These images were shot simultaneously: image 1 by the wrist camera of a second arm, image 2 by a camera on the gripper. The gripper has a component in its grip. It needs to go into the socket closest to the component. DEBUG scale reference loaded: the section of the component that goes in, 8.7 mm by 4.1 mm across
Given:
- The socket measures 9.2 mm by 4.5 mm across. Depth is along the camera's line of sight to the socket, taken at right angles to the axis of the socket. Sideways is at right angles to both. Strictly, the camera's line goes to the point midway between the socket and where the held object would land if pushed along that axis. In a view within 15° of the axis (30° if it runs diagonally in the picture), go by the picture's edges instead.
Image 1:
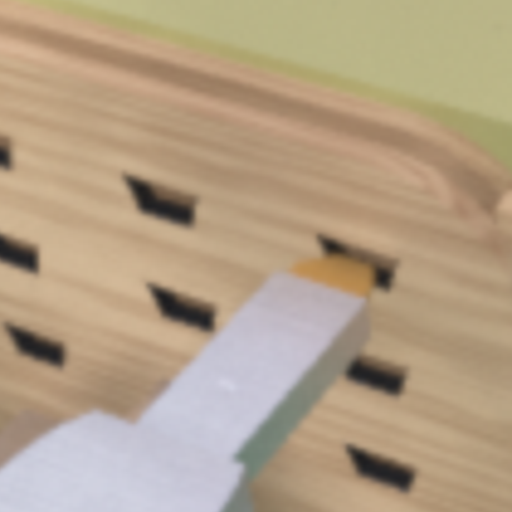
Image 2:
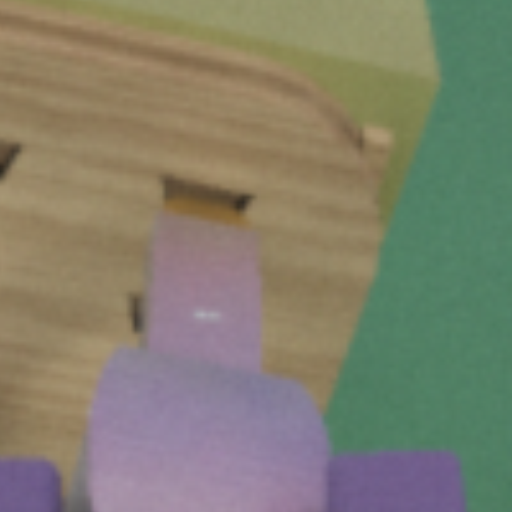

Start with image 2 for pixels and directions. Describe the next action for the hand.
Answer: It's lined up and straight, so push it straight in.
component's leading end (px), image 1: [356, 268]
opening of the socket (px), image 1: [358, 265]
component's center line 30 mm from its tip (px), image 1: [188, 458]
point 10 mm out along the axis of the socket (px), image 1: [306, 324]
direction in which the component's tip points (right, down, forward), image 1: [0.45, -0.64, 0.63]
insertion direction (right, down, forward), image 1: [0.45, -0.63, 0.63]
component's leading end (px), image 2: [202, 208]
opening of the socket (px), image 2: [202, 205]
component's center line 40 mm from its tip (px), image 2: [197, 460]
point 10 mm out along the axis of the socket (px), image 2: [201, 260]
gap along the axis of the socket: 0.5 mm
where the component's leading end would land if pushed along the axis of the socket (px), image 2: [202, 205]
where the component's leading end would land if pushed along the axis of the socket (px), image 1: [358, 265]
